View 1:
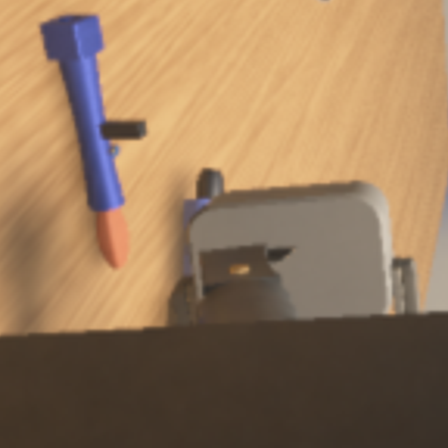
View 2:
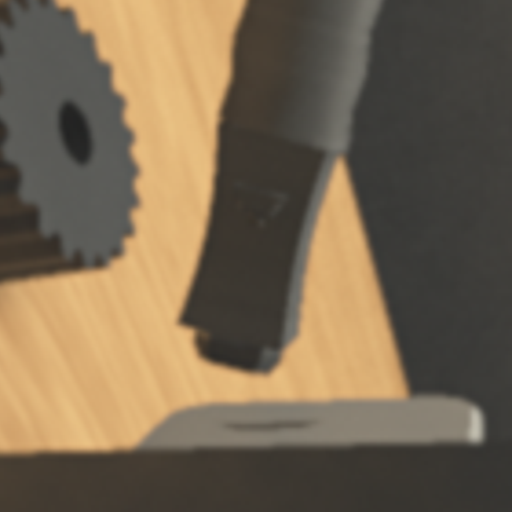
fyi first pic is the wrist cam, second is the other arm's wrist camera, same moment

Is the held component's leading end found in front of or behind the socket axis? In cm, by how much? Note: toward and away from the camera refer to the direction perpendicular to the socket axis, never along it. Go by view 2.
behind, 0.2 cm
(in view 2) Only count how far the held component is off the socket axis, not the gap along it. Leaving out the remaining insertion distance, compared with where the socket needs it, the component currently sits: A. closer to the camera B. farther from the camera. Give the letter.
B
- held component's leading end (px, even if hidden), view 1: (233, 263)
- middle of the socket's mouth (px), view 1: (262, 255)
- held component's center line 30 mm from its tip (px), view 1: (244, 304)
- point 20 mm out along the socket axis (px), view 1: (243, 282)
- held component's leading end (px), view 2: (231, 368)
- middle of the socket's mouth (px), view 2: (269, 425)
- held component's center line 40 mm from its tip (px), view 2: (297, 63)
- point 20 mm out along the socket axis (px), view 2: (258, 275)
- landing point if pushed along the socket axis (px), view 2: (236, 423)
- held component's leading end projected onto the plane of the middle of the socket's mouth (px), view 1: (241, 254)
